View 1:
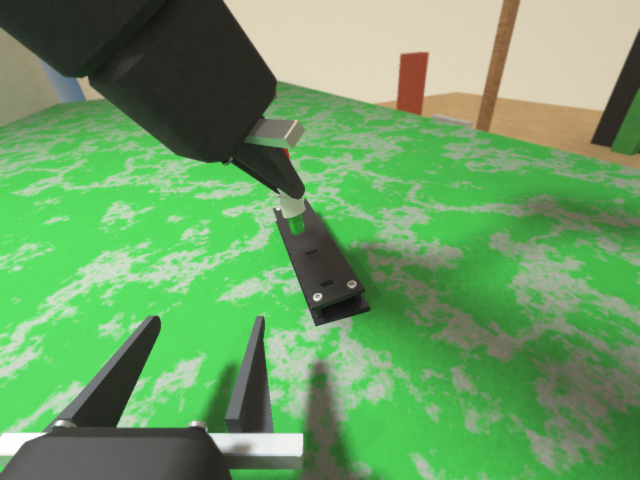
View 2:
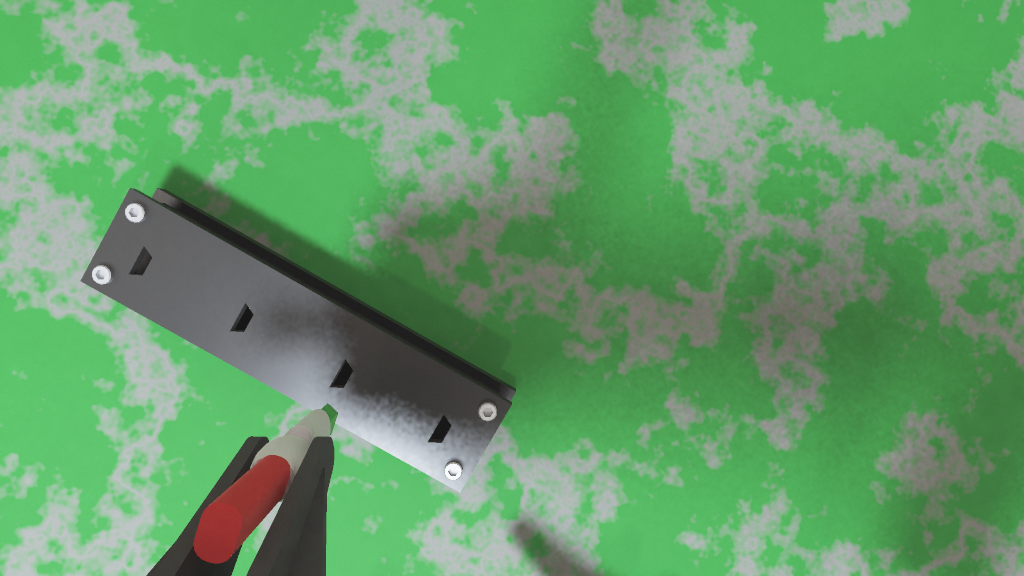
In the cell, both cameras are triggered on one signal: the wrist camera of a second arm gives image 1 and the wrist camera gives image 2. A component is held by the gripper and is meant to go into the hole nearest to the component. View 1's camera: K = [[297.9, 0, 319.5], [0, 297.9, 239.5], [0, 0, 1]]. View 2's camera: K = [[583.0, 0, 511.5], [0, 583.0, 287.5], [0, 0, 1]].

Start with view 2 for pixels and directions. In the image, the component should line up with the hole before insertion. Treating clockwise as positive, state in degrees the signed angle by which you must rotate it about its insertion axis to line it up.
+12°
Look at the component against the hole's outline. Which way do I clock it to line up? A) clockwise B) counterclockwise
A
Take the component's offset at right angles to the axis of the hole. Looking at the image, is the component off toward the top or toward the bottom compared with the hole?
It's off toward the bottom of the image.
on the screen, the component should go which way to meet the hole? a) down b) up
b
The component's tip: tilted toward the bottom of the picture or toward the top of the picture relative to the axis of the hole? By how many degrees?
0 degrees
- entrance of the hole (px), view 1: (311, 252)
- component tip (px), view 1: (299, 232)
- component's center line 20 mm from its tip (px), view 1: (292, 205)
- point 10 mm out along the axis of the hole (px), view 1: (308, 240)
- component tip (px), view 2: (329, 420)
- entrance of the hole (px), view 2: (342, 376)
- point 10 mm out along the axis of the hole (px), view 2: (333, 383)
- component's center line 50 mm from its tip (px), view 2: (252, 498)
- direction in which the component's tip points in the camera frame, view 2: [-0.03, -0.06, 1.00]
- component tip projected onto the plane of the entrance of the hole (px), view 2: (351, 399)
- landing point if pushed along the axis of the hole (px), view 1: (306, 259)
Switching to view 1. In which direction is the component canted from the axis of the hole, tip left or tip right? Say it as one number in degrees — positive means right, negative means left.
-1
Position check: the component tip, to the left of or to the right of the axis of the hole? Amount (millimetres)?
left, 4.3 mm
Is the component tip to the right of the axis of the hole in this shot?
no
